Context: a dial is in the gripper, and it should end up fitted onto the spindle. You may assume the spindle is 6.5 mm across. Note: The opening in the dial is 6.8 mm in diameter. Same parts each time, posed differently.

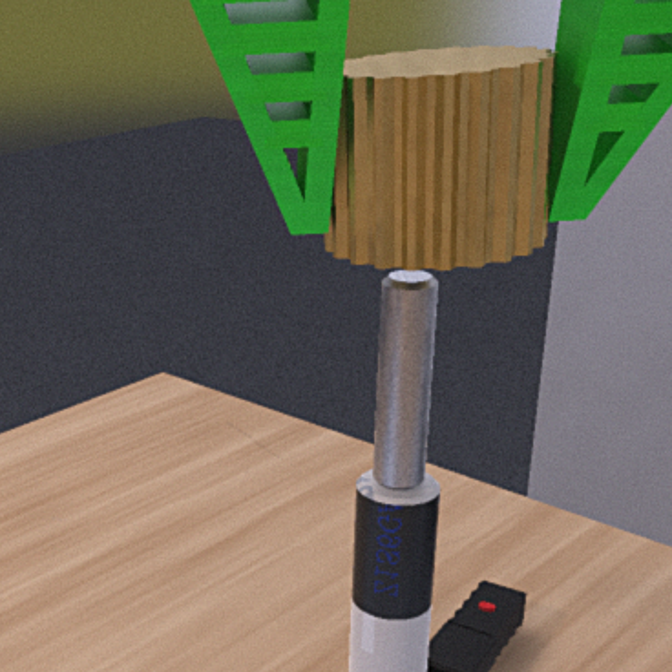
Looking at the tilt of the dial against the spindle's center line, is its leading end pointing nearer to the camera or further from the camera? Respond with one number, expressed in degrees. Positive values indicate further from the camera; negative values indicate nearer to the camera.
1

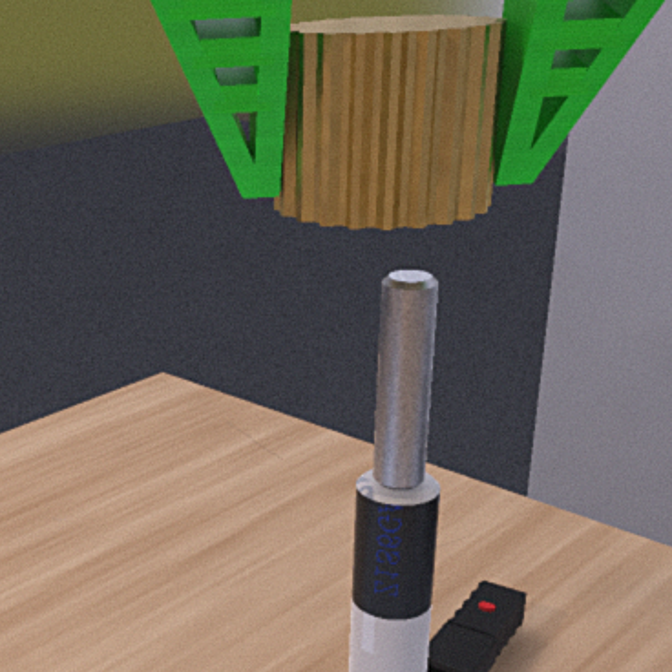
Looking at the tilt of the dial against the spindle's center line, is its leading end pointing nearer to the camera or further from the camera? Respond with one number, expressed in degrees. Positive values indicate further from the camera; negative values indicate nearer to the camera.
0

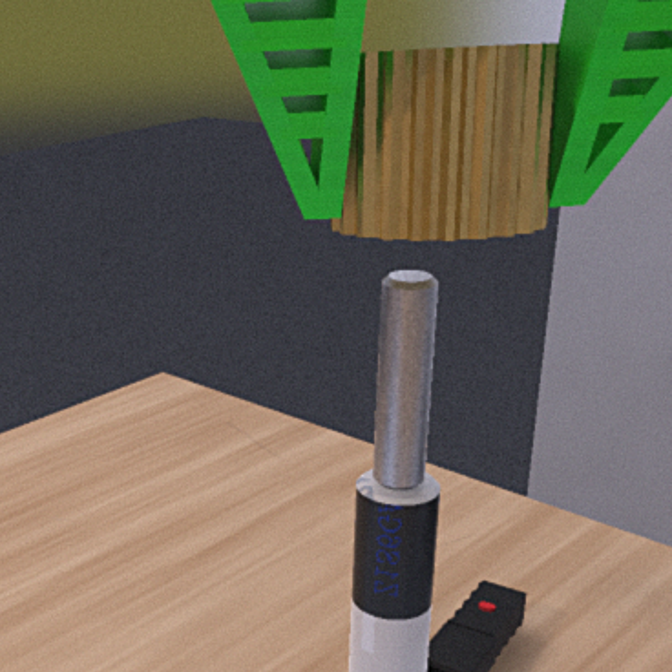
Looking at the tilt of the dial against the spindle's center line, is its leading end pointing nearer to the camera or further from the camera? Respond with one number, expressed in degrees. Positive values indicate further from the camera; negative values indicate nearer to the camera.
-6

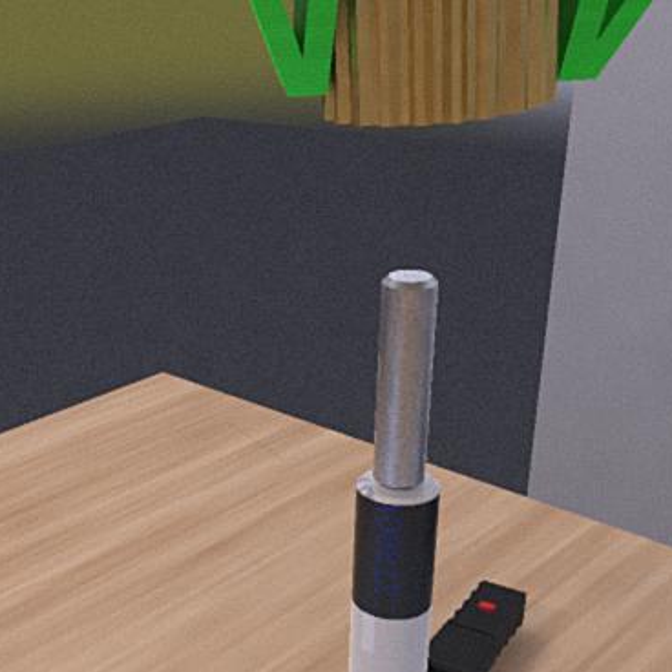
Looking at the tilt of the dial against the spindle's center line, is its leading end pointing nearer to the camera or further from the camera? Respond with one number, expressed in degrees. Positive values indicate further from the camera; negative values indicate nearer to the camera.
1

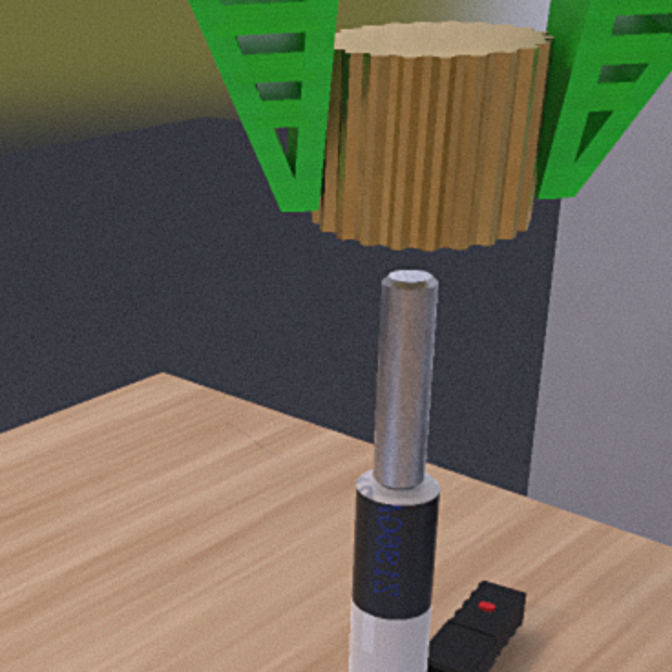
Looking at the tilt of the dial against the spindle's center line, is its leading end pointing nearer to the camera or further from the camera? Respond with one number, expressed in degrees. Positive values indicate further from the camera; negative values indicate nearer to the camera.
4
